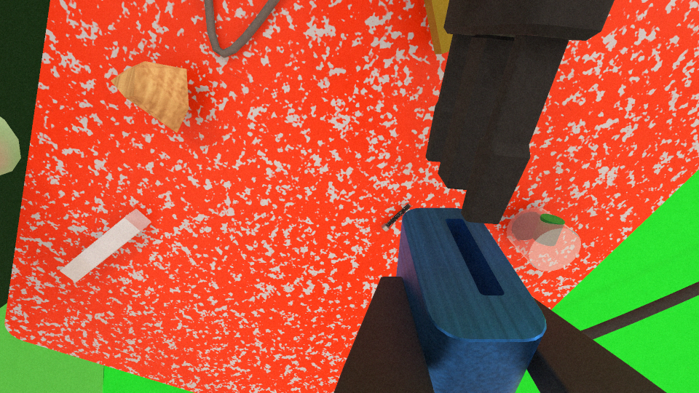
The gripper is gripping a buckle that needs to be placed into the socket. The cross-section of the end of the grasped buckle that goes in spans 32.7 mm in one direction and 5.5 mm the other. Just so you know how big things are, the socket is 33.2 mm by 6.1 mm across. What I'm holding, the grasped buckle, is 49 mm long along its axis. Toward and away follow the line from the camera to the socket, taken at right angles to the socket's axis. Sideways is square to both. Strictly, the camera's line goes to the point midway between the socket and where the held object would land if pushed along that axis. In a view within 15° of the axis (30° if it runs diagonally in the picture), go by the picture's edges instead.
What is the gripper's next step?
Swing the buckle's back end 4° left and 4° towards the camera, pivoting on its leading end. Shift the buckle 6.6 mm right and 19.2 mm away from the camera. Then slide it straight in.
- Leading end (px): (454, 183)
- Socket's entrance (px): (470, 250)
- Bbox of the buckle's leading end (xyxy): [424, 156, 500, 224]
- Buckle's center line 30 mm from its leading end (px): (504, 8)
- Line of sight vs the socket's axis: 53°
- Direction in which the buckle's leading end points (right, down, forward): [-0.09, 0.88, 0.47]
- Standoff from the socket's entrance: 29.7 mm
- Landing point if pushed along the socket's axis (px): (434, 289)
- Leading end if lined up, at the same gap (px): (494, 155)
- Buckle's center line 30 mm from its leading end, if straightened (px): (488, 7)
